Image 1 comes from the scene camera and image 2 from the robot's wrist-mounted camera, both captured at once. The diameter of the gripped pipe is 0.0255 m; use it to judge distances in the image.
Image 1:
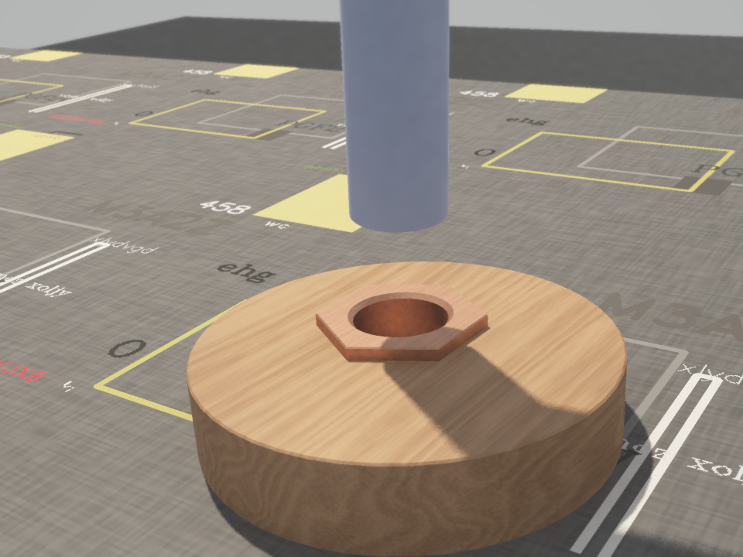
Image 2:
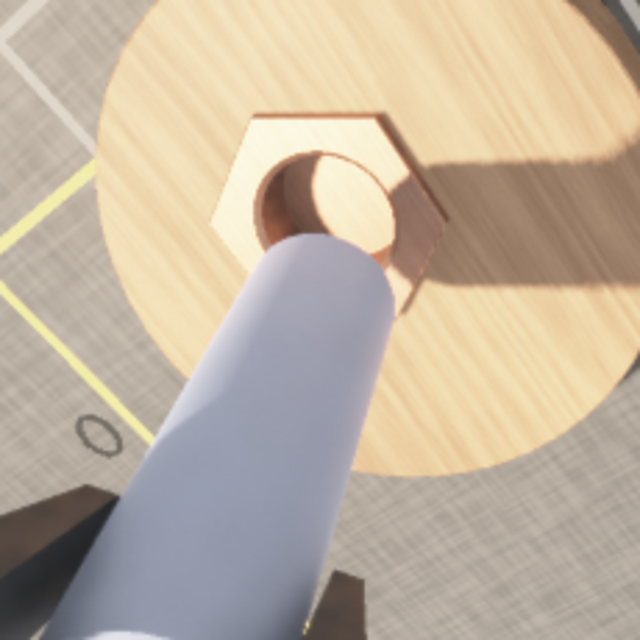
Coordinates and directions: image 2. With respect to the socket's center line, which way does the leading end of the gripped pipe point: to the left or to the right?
left

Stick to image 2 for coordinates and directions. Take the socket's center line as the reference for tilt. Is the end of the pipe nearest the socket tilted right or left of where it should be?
left

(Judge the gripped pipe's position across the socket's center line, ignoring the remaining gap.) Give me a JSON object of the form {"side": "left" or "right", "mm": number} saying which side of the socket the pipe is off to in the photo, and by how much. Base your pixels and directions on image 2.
{"side": "right", "mm": 7.4}

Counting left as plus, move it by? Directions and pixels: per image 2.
7.4 mm

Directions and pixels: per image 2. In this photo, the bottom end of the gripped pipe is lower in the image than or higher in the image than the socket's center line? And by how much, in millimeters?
lower, 1.9 mm

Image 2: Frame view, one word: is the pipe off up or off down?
down
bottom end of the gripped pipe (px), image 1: [398, 212]
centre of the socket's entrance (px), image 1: [400, 313]
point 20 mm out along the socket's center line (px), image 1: [397, 246]
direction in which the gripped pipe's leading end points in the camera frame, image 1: [0.03, 0.89, 0.45]
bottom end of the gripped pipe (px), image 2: [322, 303]
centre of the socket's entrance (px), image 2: [326, 224]
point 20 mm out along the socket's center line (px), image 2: [298, 264]
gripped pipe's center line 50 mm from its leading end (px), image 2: [256, 457]
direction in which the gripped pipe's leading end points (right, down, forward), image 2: [0.02, -0.54, 0.84]
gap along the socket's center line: 32.3 mm
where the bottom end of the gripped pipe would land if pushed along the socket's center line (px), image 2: [363, 235]
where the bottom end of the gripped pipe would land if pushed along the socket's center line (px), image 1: [404, 325]

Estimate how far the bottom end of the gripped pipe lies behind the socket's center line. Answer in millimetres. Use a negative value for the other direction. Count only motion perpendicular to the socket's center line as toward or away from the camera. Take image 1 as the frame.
-7.6

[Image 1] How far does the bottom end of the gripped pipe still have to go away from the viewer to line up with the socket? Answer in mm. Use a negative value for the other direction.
7.6

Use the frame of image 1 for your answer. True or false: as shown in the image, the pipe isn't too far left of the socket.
True
